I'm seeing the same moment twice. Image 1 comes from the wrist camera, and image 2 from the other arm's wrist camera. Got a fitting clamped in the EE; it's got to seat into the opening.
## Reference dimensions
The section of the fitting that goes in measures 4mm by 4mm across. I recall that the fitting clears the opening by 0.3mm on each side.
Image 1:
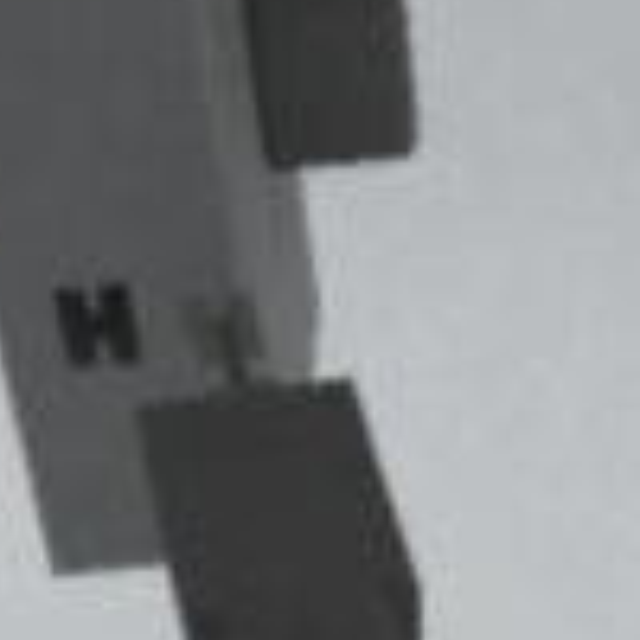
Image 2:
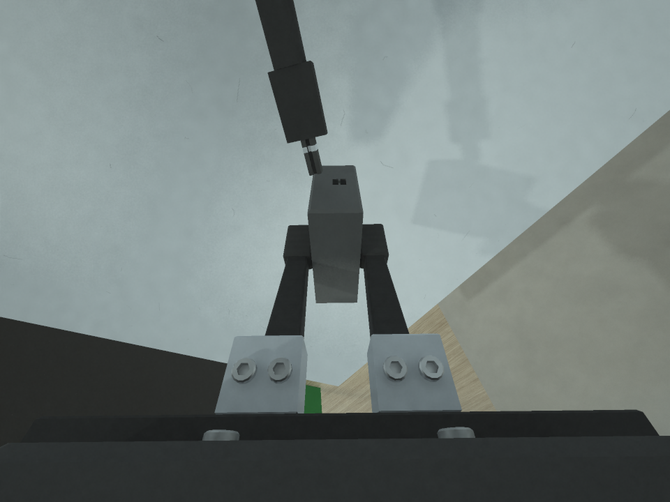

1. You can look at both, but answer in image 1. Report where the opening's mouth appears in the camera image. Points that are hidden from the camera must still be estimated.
(98, 326)
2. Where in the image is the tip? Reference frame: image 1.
(218, 326)
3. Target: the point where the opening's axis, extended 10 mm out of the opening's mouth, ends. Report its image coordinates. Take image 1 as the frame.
(79, 397)
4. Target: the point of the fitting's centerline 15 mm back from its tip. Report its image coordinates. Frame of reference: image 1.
(262, 482)
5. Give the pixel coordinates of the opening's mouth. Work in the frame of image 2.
(339, 181)
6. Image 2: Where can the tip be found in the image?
(316, 173)
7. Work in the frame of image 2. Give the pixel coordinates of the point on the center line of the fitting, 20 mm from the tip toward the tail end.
(299, 104)
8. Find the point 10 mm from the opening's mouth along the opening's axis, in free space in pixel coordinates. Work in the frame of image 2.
(339, 151)
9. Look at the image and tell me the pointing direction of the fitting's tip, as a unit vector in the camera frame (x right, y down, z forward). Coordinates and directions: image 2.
[0.21, 0.86, 0.47]
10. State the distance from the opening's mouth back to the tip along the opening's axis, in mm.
3.3
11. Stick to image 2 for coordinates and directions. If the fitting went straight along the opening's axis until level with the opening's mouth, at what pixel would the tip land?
(316, 182)
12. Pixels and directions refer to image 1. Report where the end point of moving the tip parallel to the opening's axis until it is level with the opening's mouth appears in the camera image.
(222, 304)
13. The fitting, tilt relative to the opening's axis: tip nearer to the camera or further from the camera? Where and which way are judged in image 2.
Nearer
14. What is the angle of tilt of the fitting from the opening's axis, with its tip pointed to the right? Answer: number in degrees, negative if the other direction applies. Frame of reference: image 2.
11
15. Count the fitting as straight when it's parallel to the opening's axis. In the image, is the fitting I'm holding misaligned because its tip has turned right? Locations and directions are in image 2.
Yes
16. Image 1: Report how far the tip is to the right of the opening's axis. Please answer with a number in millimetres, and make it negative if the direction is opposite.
6.7
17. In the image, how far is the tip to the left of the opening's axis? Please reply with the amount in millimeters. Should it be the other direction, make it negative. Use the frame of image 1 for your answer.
-6.7
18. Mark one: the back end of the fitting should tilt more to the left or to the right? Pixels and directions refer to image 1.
left
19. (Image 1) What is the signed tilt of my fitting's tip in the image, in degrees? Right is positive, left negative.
-15°
